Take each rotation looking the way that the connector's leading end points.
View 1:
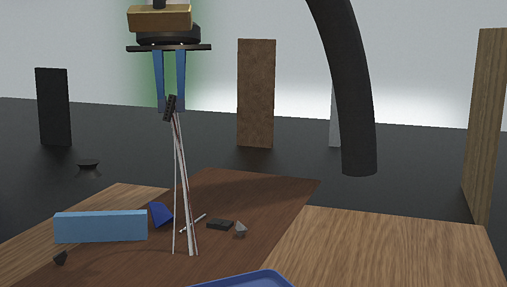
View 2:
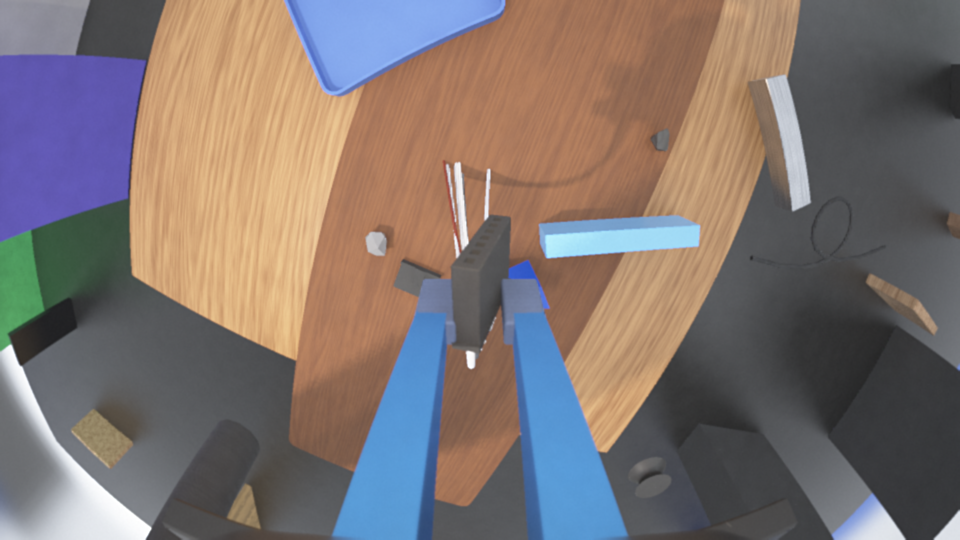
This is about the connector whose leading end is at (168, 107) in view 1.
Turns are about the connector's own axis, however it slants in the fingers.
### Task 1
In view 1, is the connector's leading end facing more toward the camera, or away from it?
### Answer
Toward

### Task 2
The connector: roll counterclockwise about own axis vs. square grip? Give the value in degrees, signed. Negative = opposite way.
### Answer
16.6
